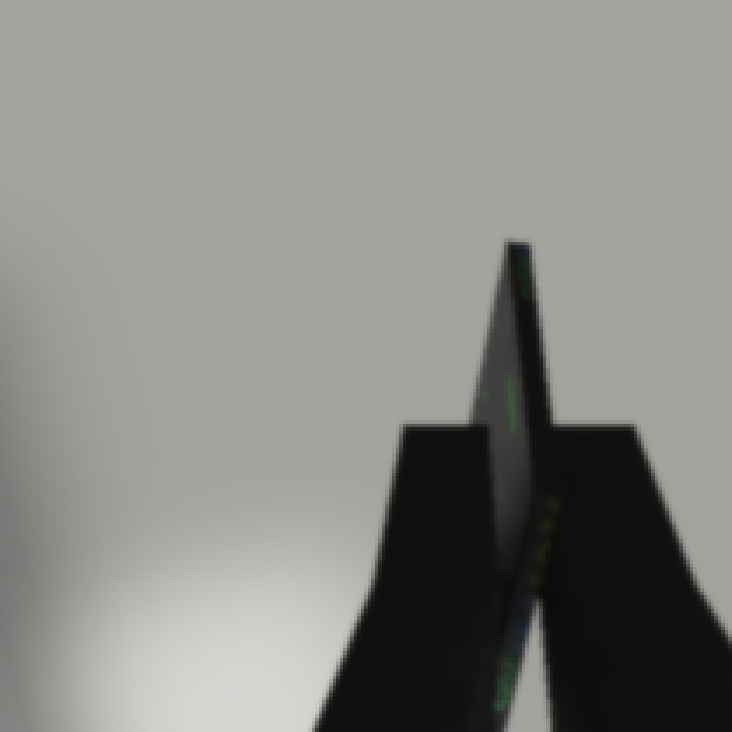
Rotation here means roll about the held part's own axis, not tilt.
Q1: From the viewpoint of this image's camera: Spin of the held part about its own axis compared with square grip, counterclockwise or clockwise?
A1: clockwise
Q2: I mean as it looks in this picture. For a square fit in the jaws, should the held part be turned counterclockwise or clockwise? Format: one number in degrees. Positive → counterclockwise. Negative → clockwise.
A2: 8
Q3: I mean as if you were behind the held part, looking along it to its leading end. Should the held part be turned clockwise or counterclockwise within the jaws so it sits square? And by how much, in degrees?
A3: 8° counterclockwise
